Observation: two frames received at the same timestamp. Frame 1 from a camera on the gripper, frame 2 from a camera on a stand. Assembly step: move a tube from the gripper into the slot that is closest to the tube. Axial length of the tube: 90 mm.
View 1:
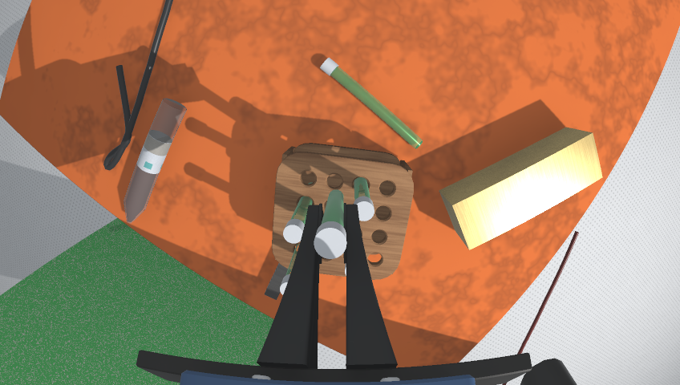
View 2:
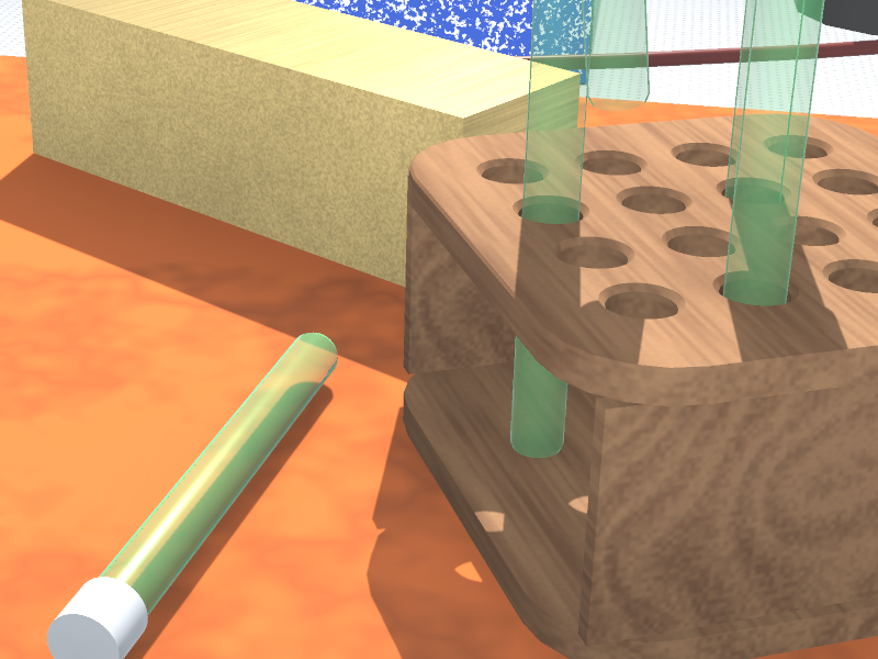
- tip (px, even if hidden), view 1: (336, 196)
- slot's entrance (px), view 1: (334, 181)
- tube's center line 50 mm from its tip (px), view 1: (333, 215)
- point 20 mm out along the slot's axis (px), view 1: (332, 190)
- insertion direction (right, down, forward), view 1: [0.03, -0.27, 0.96]
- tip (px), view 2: (618, 101)
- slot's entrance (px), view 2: (593, 252)
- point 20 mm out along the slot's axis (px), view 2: (603, 115)
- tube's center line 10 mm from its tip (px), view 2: (615, 30)
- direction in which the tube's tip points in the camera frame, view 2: [0.09, 0.88, 0.46]
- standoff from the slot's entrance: 21.0 mm
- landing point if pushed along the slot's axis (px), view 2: (607, 243)
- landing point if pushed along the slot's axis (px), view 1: (337, 187)
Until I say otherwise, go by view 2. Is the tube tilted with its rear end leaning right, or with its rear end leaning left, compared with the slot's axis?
left
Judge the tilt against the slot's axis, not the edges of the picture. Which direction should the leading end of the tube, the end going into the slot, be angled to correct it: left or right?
left
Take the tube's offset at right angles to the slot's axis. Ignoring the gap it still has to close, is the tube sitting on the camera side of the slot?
No
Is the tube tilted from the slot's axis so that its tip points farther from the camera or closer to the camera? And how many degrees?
farther, 3 degrees
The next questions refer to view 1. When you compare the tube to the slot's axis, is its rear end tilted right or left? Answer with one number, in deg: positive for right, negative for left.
1
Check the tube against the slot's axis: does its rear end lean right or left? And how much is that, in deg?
right, 1 degree
